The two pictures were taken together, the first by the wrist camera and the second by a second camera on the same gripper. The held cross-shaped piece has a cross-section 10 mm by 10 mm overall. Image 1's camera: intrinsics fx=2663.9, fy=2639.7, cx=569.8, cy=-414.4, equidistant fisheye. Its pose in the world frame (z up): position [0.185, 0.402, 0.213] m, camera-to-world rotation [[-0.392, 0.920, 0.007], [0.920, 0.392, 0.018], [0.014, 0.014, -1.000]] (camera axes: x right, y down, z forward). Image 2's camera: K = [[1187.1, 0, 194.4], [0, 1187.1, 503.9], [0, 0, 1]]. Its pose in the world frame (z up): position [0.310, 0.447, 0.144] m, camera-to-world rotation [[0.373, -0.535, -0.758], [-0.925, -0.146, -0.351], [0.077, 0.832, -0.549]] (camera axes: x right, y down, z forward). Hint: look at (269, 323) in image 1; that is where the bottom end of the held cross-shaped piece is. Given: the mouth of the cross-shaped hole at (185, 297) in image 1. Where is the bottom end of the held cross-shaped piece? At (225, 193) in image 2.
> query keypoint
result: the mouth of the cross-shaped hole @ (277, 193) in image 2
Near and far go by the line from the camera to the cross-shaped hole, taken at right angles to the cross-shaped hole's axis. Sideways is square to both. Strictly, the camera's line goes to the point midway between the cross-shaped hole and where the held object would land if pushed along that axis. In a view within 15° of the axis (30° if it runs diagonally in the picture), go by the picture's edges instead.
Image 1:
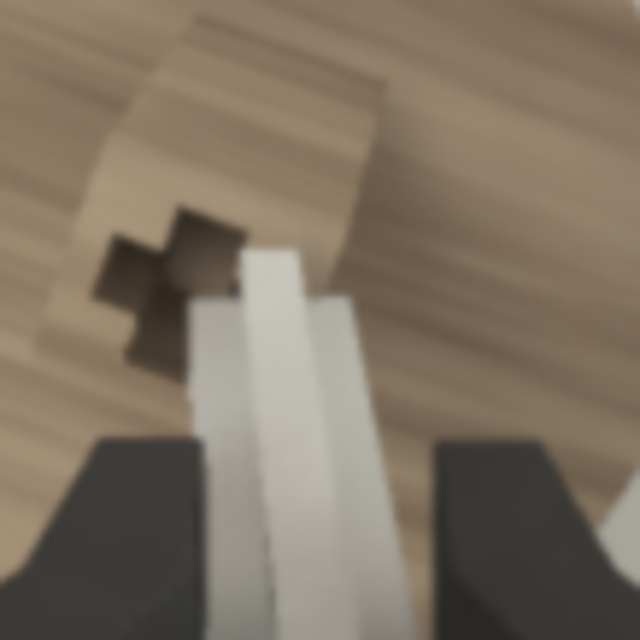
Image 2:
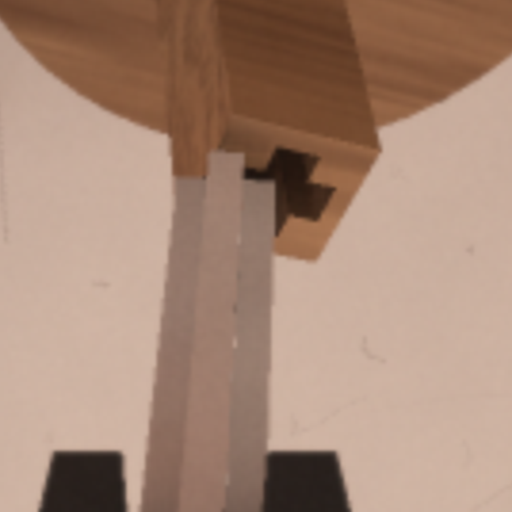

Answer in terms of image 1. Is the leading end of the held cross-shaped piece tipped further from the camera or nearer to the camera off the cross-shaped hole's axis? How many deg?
1 deg nearer
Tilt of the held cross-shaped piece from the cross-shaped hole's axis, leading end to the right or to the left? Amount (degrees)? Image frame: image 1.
9 deg left
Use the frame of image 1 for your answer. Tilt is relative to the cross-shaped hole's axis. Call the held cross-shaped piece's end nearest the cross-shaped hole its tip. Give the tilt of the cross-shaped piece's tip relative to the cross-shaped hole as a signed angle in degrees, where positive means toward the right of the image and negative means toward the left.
-9°
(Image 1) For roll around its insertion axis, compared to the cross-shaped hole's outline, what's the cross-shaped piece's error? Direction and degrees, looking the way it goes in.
Counterclockwise 19°
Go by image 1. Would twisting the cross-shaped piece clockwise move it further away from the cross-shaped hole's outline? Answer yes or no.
No
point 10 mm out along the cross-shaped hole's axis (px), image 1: (163, 342)
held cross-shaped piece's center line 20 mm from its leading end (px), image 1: (284, 451)
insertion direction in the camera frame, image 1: [-0.01, -0.01, 1.00]
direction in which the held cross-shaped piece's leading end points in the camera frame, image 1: [-0.15, -0.09, 0.98]
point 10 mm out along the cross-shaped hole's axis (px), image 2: (288, 263)
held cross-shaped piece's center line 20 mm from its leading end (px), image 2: (216, 330)
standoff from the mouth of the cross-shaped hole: 1 mm
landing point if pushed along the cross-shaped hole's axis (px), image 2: (224, 187)
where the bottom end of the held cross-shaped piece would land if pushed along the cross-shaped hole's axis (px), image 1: (270, 319)
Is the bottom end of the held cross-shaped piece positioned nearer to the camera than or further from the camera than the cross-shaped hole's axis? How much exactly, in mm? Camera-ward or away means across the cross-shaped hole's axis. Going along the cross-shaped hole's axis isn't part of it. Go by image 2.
2 mm nearer
